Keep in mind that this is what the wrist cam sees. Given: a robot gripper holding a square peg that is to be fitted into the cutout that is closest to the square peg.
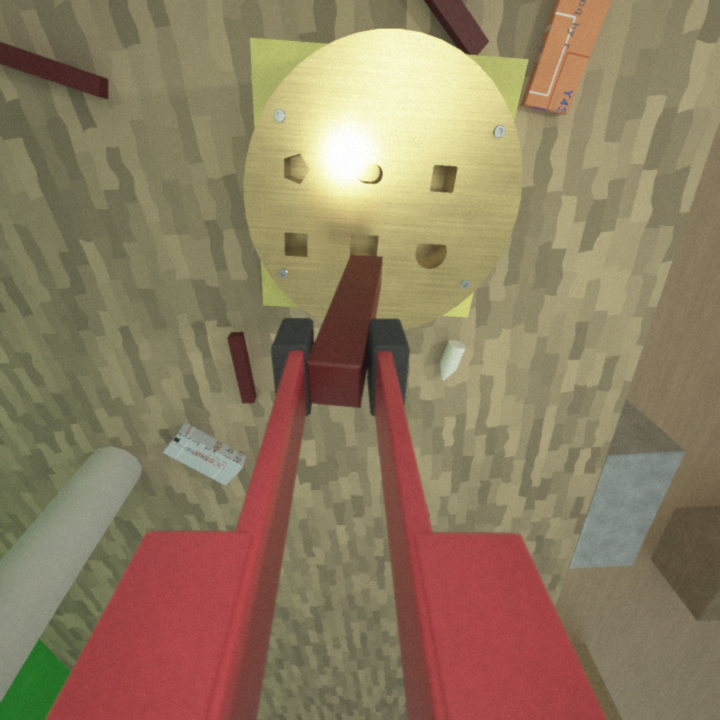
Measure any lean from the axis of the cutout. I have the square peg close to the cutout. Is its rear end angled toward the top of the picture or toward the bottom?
Bottom

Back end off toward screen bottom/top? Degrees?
Toward screen bottom, 5°

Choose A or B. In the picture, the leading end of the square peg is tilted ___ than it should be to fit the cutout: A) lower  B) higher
B

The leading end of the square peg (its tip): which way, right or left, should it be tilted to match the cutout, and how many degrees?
Left, 8°
